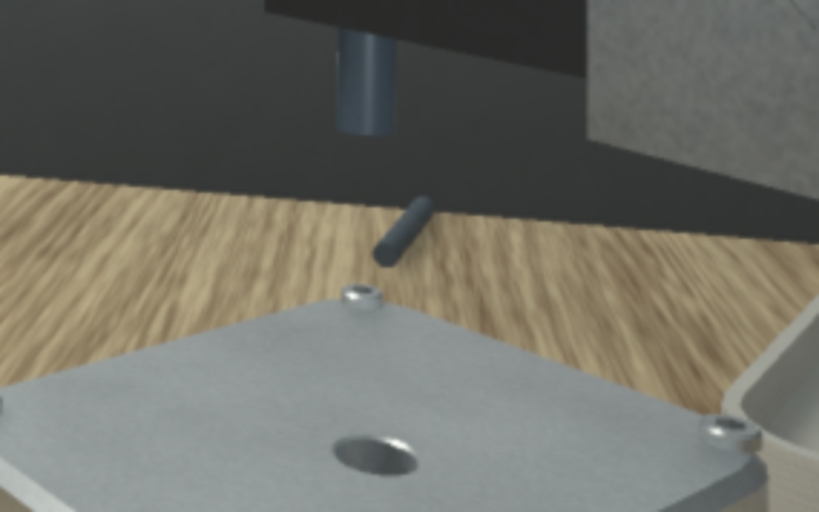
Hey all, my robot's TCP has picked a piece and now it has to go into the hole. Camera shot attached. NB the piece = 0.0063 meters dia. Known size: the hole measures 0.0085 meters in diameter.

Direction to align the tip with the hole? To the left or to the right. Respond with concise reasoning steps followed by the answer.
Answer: Tip at (365, 130), hole at (375, 454)
Gap along the axis ≈ 34.1 mm
Pushed straight in, it lands at (365, 442)
Its miss has a component of 10.7 px to the left
Scale that way ≈ 9.8 px/mm
Offset = 10.7 / 9.8 = 1.1 mm
Answer: right
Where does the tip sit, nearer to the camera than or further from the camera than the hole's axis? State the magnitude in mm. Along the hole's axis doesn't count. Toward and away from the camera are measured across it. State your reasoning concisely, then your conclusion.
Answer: Tip at (365, 130), hole at (375, 454)
Gap along the axis ≈ 34.1 mm
Pushed straight in, it lands at (365, 442)
Its miss has a component of 10.8 px further from the camera
Scale that way ≈ 4.15 px/mm
Offset = 10.8 / 4.15 = 2.6 mm
Answer: 2.6 mm further
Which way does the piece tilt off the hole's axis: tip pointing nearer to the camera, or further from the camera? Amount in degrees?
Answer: 3 degrees nearer
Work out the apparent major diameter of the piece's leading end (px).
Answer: 60
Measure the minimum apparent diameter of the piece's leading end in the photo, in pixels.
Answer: 9
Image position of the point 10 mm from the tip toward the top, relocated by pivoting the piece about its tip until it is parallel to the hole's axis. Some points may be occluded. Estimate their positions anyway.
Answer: (365, 39)
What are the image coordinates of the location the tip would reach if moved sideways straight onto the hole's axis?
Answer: (375, 136)
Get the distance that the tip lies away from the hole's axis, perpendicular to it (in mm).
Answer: 2.8
